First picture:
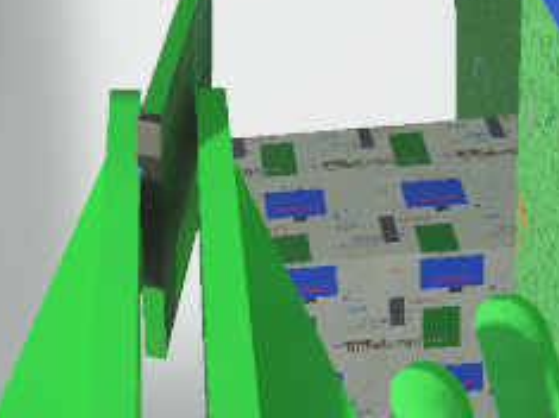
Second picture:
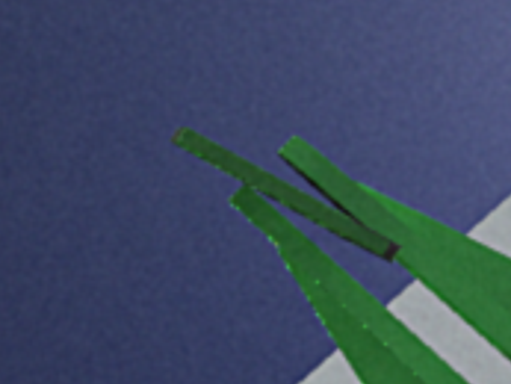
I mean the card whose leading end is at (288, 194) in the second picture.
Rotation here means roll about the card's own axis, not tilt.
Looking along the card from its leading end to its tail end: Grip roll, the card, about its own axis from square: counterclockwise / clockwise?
counterclockwise
